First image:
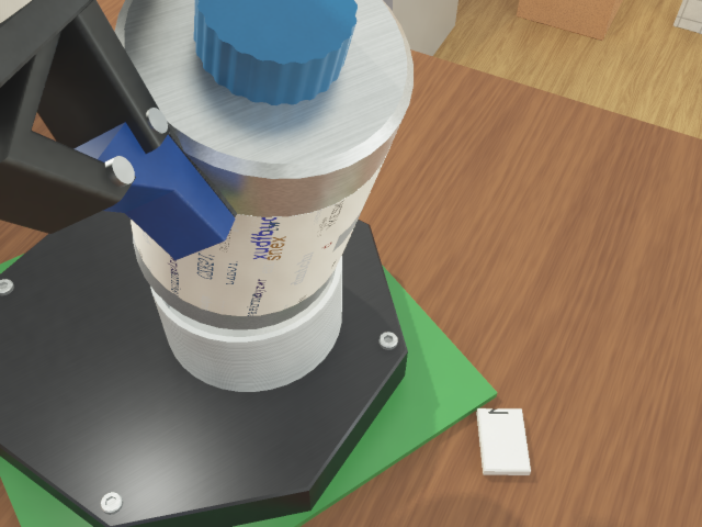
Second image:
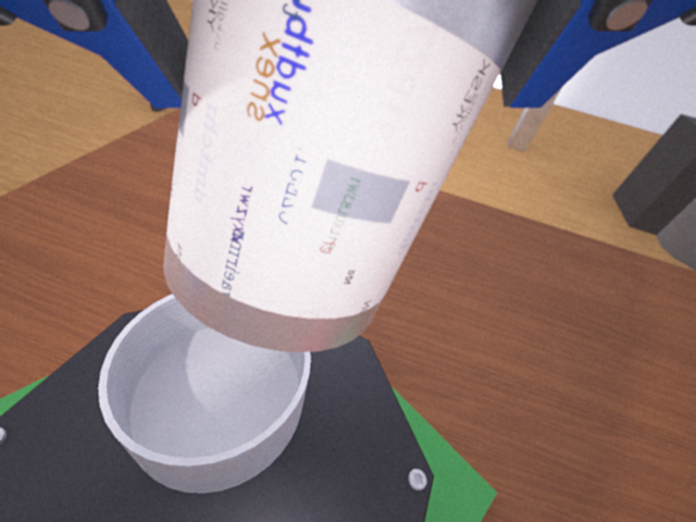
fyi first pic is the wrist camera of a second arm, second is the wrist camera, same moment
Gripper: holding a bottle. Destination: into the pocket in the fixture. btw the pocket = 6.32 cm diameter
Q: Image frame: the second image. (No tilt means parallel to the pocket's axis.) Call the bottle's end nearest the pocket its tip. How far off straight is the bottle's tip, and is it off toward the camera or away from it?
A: 11°, toward the camera

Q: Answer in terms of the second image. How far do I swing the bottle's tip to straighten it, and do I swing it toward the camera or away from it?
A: 11°, away from the camera

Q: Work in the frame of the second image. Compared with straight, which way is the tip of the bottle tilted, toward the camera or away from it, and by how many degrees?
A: Toward the camera, 11°

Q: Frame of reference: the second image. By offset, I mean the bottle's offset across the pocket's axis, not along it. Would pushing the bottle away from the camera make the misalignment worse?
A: Yes

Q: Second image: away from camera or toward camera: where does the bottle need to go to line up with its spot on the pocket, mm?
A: toward camera, 1.4 mm

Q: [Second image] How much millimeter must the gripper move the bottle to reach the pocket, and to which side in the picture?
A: 20.9 mm to the left

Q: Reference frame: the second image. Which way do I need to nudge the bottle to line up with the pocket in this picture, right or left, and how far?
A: Left, 20.9 mm

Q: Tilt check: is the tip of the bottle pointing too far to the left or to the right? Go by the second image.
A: left

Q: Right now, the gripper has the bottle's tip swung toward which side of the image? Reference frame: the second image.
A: Left

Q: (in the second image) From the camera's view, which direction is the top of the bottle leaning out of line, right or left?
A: Right
